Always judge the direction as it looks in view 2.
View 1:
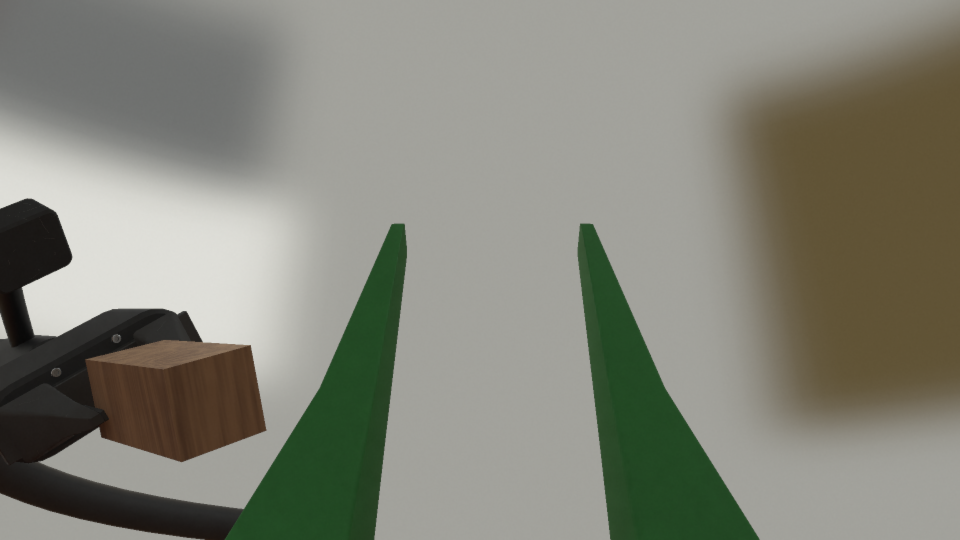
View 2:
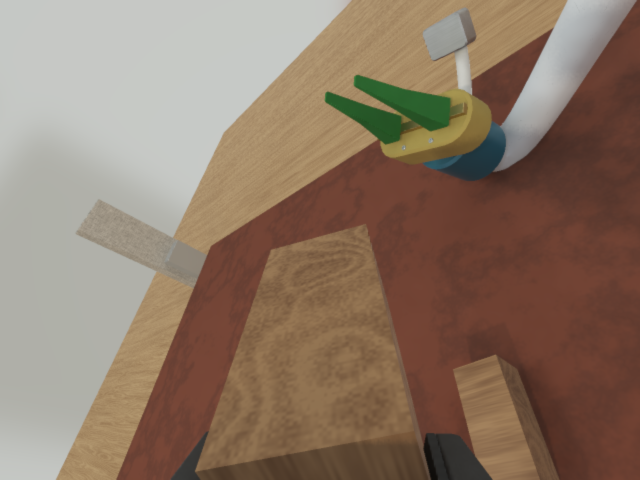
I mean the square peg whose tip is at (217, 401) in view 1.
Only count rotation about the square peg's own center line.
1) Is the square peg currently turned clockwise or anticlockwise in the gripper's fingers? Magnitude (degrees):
17° anticlockwise
